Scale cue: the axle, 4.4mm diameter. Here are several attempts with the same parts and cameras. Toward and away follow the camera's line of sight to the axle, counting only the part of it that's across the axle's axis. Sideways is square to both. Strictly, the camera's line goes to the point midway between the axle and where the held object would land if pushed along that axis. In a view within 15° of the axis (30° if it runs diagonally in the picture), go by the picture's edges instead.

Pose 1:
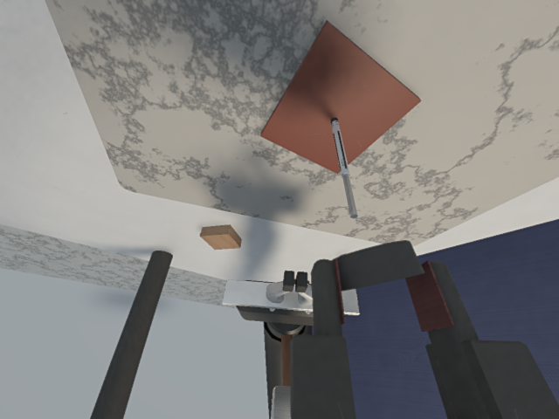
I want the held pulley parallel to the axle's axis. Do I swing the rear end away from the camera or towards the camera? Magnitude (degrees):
Towards, 17°
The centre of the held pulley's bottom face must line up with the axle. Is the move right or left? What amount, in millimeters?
Left, 2.8 mm
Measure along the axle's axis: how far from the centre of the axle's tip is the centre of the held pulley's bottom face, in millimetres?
22.6 mm

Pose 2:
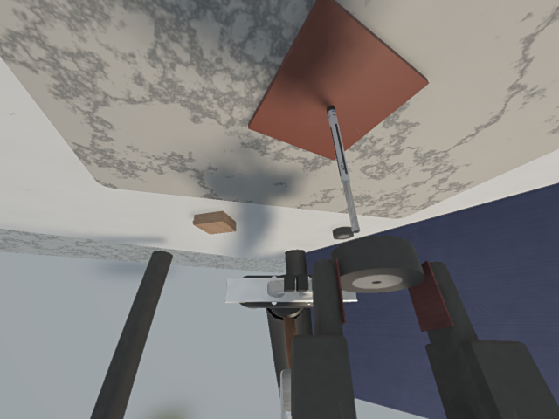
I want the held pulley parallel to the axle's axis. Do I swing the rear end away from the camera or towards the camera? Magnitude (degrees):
Away, 11°
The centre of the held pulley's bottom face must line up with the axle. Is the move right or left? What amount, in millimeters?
Left, 4.6 mm
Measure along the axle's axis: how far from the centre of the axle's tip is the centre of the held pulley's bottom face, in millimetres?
12.3 mm

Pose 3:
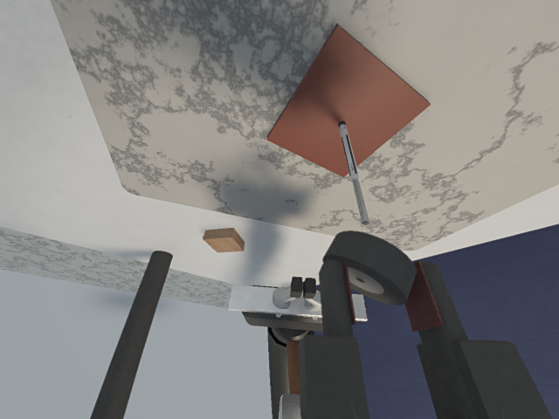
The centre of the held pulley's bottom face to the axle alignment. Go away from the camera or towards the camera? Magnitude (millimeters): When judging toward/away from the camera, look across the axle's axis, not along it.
Towards, 0.7 mm
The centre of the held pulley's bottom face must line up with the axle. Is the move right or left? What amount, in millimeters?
Right, 0.8 mm
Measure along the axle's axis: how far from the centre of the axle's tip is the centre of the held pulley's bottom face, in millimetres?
19.1 mm

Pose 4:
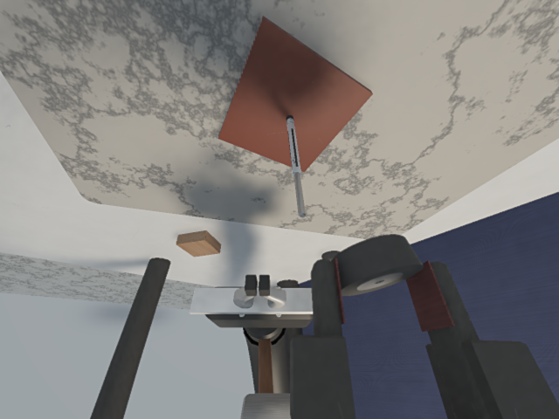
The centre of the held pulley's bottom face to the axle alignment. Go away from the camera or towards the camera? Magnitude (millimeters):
Towards, 14.7 mm
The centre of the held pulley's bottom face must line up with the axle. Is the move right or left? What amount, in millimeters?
Left, 30.0 mm
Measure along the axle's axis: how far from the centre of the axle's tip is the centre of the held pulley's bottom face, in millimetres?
22.7 mm

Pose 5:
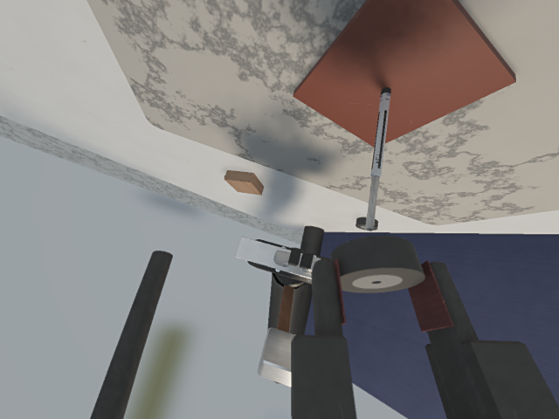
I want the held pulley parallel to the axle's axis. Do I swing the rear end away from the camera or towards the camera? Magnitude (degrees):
Away, 14°
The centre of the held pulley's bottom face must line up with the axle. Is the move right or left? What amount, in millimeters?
Left, 1.7 mm
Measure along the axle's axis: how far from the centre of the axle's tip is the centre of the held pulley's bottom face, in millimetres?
12.5 mm

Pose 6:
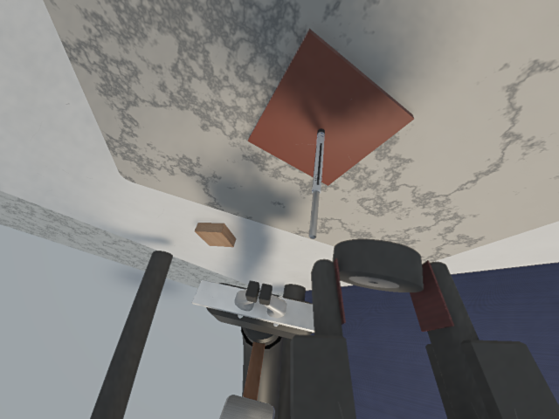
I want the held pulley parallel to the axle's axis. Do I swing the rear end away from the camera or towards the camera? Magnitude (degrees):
Towards, 9°
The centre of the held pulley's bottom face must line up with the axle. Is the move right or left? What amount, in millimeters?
Left, 32.9 mm
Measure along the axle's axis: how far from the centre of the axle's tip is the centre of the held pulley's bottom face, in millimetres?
4.1 mm

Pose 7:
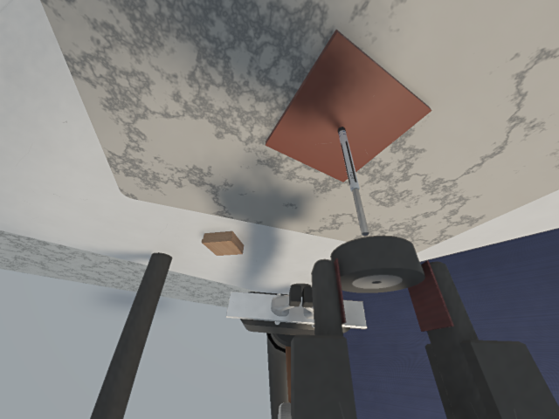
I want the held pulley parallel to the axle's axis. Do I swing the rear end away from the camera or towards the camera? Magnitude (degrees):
0°
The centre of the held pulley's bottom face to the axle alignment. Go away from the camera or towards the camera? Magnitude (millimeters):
0.0 mm
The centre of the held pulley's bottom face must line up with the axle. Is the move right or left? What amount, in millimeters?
0.0 mm
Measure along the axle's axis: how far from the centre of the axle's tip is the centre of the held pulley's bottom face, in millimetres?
11.3 mm

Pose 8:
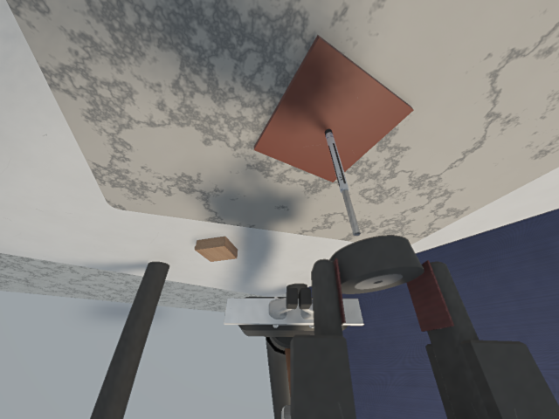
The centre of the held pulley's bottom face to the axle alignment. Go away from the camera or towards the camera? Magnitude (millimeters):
Away, 1.7 mm
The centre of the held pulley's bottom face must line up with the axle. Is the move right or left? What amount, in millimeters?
Left, 2.4 mm
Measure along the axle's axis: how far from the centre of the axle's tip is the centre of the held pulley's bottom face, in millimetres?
12.6 mm
